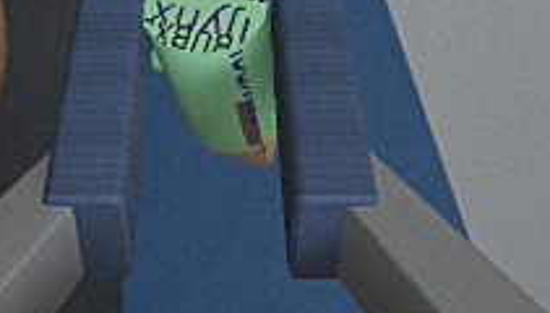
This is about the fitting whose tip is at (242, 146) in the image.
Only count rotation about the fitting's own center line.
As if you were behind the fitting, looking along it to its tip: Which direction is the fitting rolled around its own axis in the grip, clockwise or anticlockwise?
Clockwise
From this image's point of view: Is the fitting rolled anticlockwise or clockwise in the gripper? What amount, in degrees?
Clockwise, 18°
